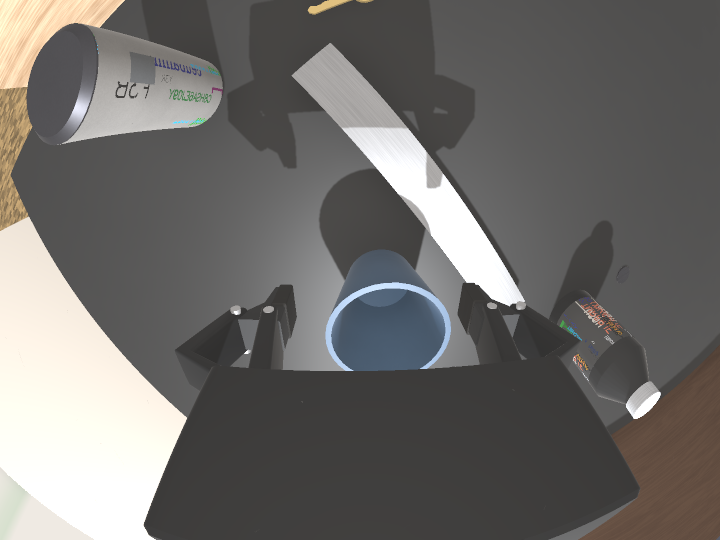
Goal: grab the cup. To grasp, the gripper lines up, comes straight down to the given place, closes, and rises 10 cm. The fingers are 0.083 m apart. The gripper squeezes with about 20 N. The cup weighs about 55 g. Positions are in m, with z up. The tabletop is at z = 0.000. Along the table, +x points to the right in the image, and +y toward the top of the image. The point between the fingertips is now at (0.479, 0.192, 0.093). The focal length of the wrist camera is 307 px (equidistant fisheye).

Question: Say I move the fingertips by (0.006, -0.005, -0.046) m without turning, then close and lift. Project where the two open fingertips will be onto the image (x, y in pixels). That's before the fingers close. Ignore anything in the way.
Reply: (317, 269) and (446, 268)

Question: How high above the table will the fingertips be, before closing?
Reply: 0.047 m

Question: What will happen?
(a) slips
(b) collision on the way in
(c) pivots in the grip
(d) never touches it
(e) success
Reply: a
